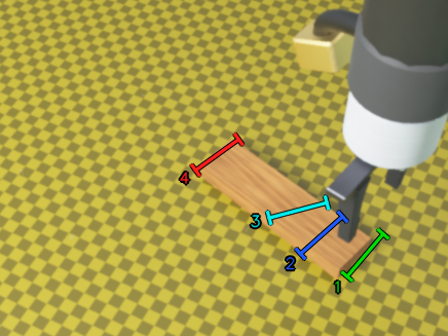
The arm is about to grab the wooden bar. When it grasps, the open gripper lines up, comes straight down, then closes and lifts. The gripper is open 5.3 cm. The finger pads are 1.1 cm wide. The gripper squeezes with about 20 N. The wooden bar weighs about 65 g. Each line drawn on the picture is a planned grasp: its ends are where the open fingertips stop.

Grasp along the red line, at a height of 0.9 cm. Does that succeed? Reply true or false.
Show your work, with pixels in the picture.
Open fingertips: [195, 170] and [238, 139]
Way in: clear.
The fingers overlap it by 0.8 cm from their tips.
Width at the pads: 4.0 cm
Once gripped, the pads press on it head-on.
Weight: about 65 g
Center of mass: [281, 205], 7.8 cm horizontally from the middle of where it's gripped
The pads can hold that.
Answer: true
